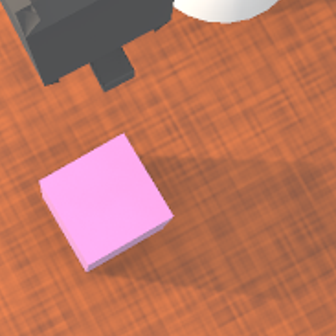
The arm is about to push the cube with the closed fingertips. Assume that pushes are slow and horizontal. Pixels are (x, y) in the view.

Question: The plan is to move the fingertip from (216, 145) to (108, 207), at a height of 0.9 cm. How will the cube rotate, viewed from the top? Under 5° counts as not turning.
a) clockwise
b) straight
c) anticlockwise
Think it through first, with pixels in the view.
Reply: In the view, it goes mostly left.
The center of mass is at (104, 206). Projected to the push's height, it's at (102, 210).
The push's line passes through the center of mass.
Pushing left, through the center of mass, slides it with almost no turn.
Answer: b
